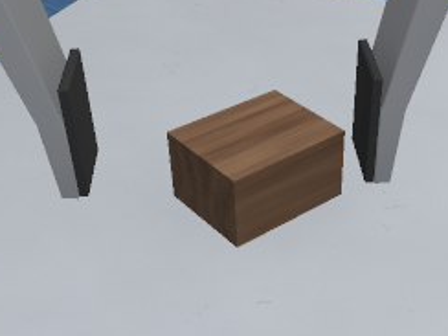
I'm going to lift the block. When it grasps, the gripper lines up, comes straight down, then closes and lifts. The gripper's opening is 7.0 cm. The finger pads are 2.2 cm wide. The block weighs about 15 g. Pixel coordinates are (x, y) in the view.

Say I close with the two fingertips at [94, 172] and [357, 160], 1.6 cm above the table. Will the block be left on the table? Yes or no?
No
